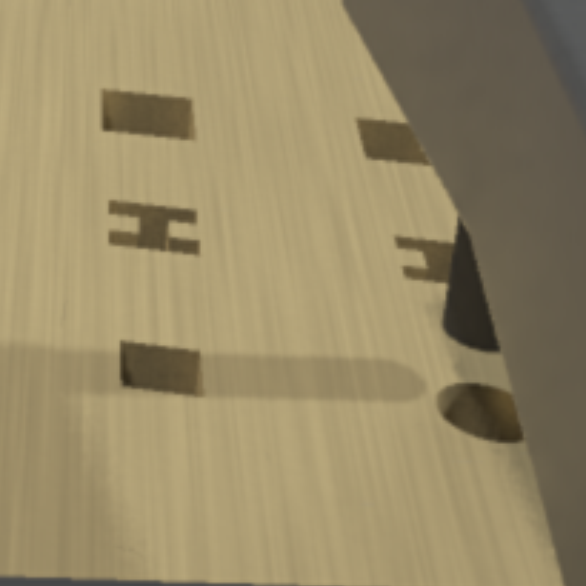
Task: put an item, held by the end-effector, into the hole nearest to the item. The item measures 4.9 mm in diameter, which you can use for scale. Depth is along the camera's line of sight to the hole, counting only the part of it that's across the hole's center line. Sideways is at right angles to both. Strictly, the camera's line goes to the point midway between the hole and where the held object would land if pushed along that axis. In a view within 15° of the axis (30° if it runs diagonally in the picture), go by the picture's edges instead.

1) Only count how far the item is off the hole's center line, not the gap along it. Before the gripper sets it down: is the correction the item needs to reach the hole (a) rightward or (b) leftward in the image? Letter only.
a
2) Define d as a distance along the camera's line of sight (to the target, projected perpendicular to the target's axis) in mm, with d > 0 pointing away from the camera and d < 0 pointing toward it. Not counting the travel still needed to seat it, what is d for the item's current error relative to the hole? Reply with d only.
3.1
